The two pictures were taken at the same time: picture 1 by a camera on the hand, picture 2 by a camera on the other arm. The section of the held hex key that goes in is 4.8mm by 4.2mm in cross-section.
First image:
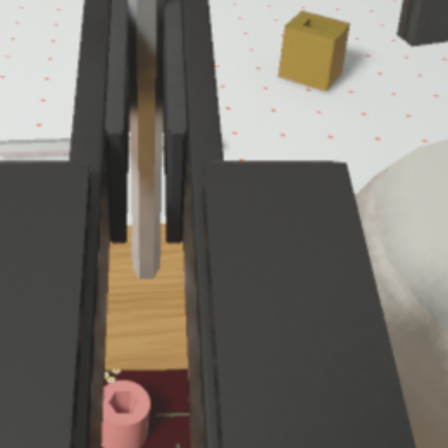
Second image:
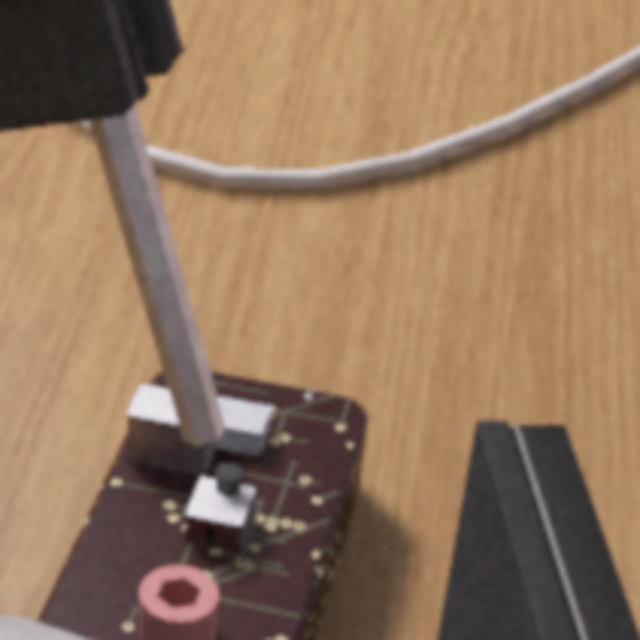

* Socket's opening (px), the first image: (123, 402)
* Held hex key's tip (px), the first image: (146, 268)
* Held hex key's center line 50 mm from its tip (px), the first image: (146, 61)
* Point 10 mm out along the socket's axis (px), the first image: (127, 358)
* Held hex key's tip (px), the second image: (204, 435)
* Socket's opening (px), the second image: (178, 592)
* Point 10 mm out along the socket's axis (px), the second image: (181, 531)
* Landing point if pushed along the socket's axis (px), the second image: (196, 611)
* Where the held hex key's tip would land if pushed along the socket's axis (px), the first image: (136, 389)

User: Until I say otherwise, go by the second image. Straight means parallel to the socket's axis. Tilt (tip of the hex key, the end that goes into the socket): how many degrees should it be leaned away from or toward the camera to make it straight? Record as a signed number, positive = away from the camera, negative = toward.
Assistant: 10°

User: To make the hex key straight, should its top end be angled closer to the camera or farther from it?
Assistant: It should be angled closer to the camera.

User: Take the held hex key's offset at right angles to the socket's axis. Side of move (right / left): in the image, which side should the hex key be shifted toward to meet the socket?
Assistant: Left

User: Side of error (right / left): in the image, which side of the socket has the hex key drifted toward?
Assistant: Right

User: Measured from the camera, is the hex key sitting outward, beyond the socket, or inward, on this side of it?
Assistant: Inward

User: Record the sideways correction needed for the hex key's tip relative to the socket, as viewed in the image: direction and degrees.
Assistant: Left, 16°

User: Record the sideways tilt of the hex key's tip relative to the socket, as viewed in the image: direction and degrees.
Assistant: Right, 16°

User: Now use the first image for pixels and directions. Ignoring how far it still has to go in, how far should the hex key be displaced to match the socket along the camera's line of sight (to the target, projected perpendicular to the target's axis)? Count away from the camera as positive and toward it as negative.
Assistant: -3.1 mm

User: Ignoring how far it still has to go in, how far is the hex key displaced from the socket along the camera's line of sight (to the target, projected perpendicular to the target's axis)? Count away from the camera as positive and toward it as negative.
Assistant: +3.1 mm
